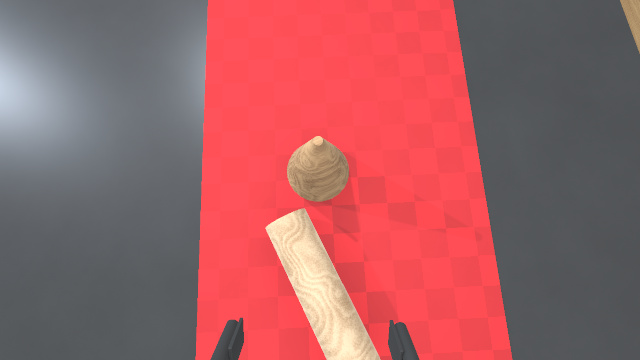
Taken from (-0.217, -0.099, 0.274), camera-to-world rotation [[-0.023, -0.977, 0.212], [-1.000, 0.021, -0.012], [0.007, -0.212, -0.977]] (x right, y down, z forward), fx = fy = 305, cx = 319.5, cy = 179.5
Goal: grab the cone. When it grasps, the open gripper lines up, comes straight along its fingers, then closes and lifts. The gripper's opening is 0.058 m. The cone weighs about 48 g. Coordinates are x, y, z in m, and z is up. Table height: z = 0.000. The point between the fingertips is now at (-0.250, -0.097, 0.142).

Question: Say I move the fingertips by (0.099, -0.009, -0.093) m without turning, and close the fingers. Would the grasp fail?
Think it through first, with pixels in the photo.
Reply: Open fingertips: (288, 156) and (364, 158)
Their height above the table: 0.049 m
Way in: clear.
The fingers overlap it by 0.023 m from their tips.
Width at the pads: 0.026 m
Once gripped, the pads press on it about 20° from head-on.
Weight: about 48 g
Center of mass: (318, 164)
The pads can hold that.
Answer: No.

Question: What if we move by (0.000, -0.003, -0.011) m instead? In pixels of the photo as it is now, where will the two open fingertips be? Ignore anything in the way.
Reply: (257, 322) and (390, 324)

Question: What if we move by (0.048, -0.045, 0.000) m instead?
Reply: (351, 206) and (484, 208)
